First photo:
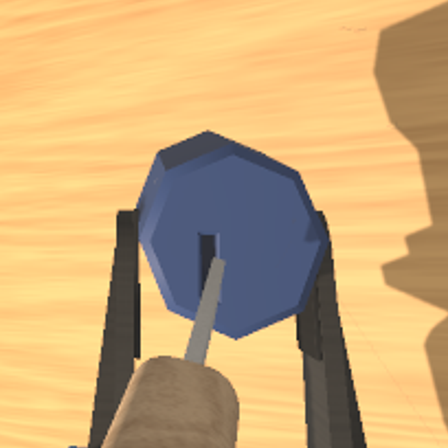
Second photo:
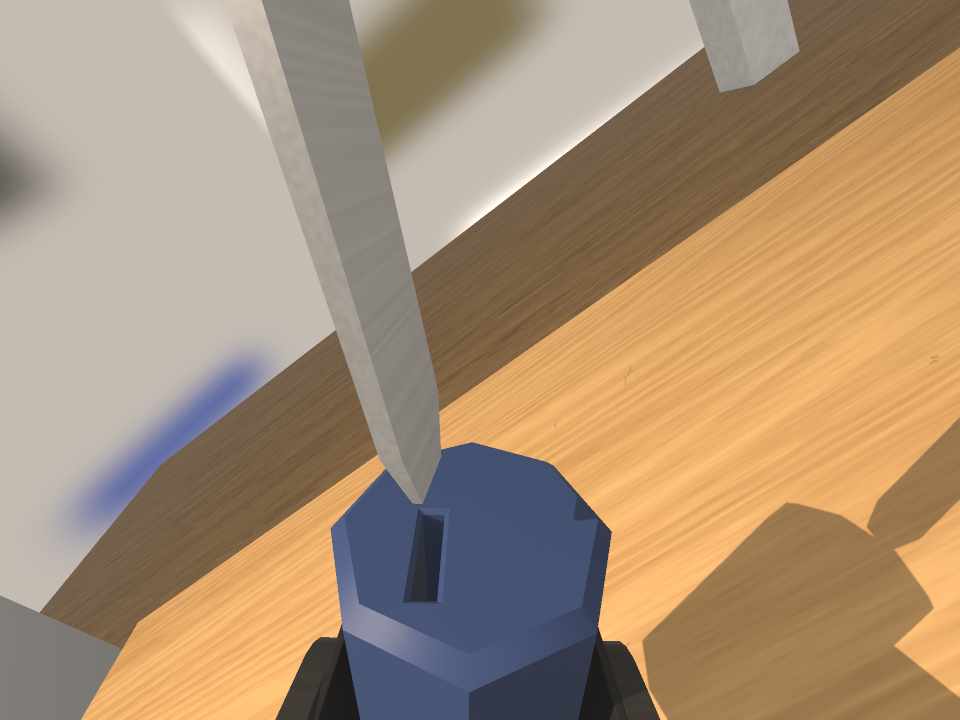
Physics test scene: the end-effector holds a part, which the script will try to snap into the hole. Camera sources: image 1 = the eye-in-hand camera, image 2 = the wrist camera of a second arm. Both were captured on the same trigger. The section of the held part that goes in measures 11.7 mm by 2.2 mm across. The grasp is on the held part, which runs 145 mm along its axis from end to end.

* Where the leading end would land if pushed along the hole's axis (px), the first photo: (210, 267)
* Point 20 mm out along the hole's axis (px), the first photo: (219, 289)
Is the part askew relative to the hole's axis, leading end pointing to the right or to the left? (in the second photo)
Right
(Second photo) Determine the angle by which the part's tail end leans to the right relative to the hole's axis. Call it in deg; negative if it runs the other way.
-9.7
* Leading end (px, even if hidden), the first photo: (216, 279)
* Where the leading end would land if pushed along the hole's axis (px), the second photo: (431, 550)
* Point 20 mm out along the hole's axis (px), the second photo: (422, 413)
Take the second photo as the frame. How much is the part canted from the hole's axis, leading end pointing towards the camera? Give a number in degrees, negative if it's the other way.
-1.7
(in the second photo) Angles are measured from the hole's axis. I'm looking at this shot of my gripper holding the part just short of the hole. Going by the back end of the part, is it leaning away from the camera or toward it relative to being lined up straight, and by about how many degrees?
Toward the camera, 1.7°
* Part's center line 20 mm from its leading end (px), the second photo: (382, 315)
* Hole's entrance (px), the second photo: (428, 549)
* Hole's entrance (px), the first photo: (209, 267)
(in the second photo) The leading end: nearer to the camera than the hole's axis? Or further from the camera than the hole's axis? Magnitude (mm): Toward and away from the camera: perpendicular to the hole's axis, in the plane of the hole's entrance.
Nearer, 0.1 mm
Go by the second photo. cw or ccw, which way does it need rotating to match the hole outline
ccw
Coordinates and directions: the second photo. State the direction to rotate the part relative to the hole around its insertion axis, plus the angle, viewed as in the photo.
counterclockwise, 11.9°
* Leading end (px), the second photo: (427, 478)
